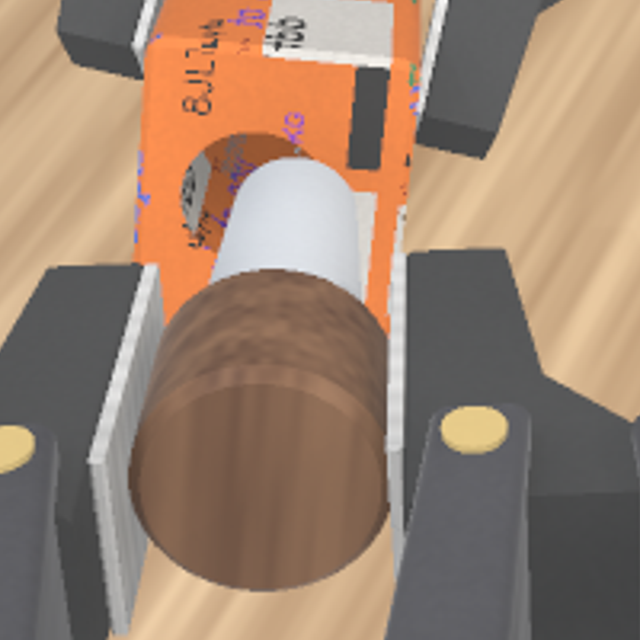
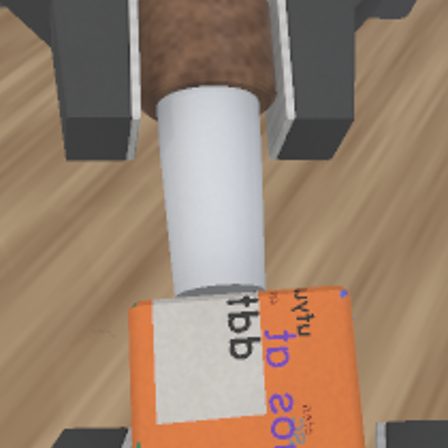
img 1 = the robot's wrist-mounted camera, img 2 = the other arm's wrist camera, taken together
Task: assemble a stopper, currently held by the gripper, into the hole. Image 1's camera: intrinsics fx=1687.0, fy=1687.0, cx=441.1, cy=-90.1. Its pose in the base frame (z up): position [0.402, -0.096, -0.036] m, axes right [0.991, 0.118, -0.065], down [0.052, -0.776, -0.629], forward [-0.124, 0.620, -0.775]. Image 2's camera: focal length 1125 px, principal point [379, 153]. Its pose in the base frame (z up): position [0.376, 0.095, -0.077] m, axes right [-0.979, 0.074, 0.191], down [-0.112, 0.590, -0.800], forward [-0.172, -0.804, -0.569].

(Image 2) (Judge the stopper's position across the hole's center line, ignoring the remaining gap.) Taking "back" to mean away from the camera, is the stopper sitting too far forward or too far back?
too far forward

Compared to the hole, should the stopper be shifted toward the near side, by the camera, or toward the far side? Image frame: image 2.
Toward the far side, 0.8 mm.

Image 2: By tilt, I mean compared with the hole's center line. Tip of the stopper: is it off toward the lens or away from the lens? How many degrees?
Away from the lens, 2°
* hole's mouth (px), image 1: [254, 198]
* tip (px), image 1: [295, 213]
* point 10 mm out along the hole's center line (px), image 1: [245, 250]
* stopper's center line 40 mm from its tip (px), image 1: [264, 460]
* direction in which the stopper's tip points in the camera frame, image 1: [-0.02, -0.30, 0.95]
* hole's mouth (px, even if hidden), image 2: [254, 320]
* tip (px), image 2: [220, 294]
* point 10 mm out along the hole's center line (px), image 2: [249, 249]
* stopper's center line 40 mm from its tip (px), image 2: [202, 27]
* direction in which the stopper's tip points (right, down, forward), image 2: [0.11, 0.94, -0.32]
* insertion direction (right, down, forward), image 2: [0.11, 0.93, -0.35]
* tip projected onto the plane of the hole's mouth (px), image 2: [222, 321]
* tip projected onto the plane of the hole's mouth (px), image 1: [297, 195]
